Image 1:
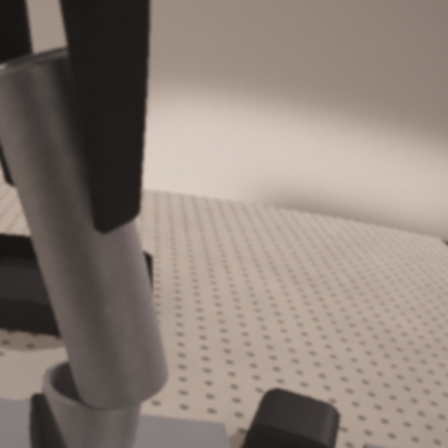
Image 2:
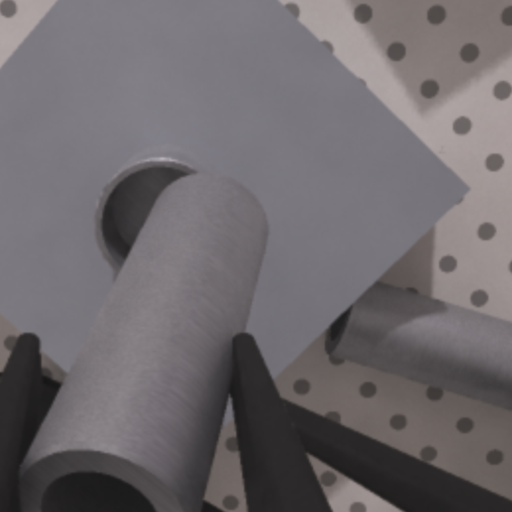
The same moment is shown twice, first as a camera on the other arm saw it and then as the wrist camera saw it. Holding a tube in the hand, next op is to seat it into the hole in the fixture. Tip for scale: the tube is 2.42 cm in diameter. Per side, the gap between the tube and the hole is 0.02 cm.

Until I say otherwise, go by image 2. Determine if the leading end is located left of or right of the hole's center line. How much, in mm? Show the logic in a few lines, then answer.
Leading end at (208, 228), hole at (159, 225)
Gap along the axis ≈ 5.3 mm
Pushed straight in, it lands at (208, 223)
Its miss has a component of 49.1 px right
Scale that way ≈ 4.78 px/mm
Offset = 49.1 / 4.78 = 10.3 mm
So: 10.3 mm right

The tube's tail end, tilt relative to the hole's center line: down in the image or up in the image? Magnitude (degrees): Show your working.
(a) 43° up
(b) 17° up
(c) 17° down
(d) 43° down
Leading end at (208, 228)
50 mm back along its center line: (156, 369)
If it were straight, that would be at (208, 283)
The difference has a component of 92.3 px down in the image
At about 6.27 px/mm, that's 92.3 / 6.27 = 14.7 mm
Its tail end leans asin(14.7 / 50) = 17° that way, so its leading end points up in the image
So: c

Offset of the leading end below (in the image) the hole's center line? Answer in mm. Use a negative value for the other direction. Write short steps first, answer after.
Leading end at (208, 228), hole at (159, 225)
Gap along the axis ≈ 5.3 mm
Pushed straight in, it lands at (208, 223)
Its miss has a component of 2.1 px up in the image
Scale that way ≈ 4.73 px/mm
Offset = 2.1 / 4.73 = 0.4 mm
So: -0.4

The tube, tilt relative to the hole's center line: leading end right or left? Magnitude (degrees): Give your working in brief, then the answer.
Leading end at (208, 228)
50 mm back along its center line: (156, 369)
If it were straight, that would be at (208, 283)
The difference has a component of 52.0 px left
At about 6.52 px/mm, that's 52.0 / 6.52 = 8.0 mm
Its tail end leans asin(8.0 / 50) = 9° that way, so its leading end points right
So: 9° right
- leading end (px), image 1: (123, 380)
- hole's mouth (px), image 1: (93, 381)
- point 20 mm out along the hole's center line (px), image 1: (101, 314)
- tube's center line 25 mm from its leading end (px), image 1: (101, 295)
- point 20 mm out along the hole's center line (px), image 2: (154, 242)
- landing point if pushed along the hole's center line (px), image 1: (120, 397)

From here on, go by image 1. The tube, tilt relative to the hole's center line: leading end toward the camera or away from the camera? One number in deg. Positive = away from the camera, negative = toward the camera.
6

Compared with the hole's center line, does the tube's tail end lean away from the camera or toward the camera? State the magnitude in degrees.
6° toward
